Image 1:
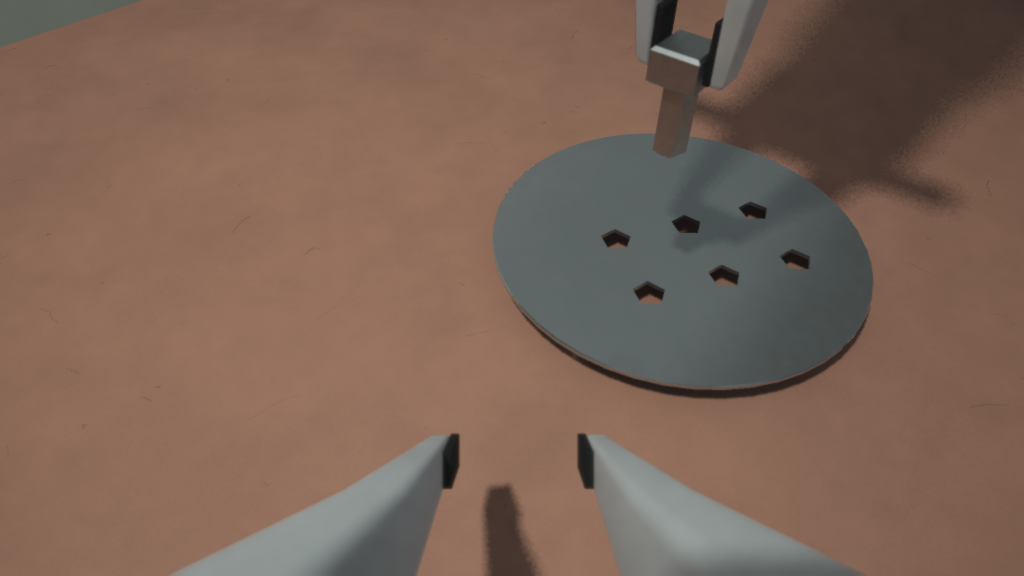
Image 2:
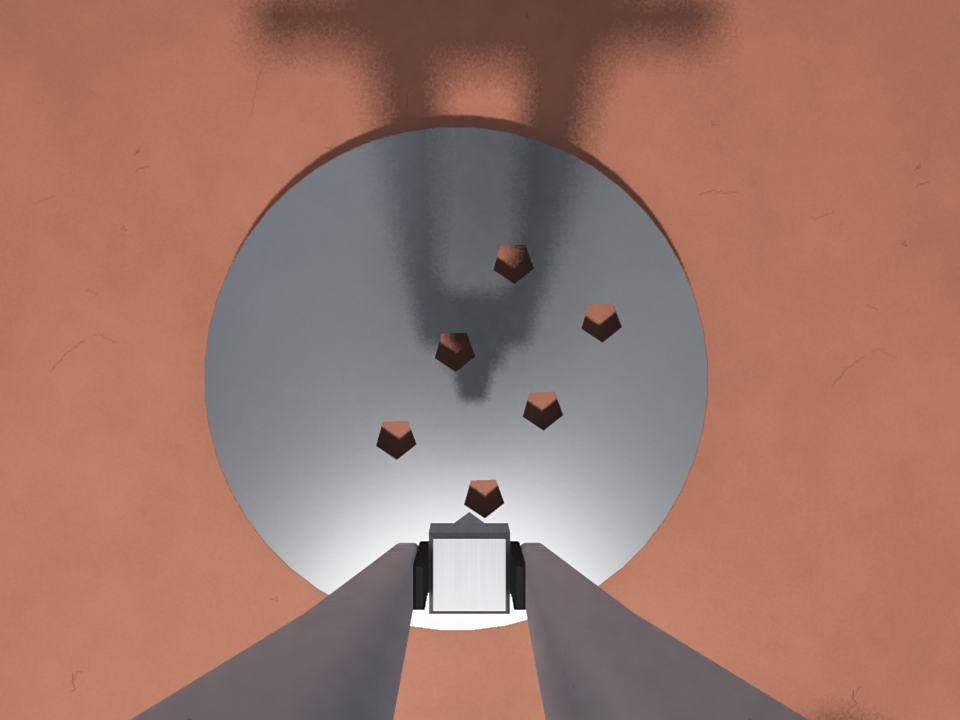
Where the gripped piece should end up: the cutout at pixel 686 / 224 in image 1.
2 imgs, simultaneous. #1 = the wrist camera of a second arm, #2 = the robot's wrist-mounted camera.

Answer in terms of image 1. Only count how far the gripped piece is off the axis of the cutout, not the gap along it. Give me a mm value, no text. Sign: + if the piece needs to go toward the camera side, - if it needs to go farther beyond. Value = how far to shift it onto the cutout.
-41
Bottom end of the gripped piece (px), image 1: (668, 150)
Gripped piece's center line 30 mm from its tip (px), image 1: (685, 59)
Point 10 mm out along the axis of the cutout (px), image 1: (691, 205)
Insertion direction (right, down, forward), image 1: [-0.01, 0.70, 0.71]
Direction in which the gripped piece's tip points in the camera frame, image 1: [-0.01, 0.70, 0.71]
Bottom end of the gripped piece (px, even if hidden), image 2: (469, 535)
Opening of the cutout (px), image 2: (454, 350)
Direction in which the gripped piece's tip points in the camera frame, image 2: [0.00, 0.00, 1.00]
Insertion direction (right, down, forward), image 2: [0.00, 0.00, 1.00]
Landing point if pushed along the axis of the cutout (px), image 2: (469, 492)
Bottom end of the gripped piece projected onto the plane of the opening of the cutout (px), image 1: (641, 285)
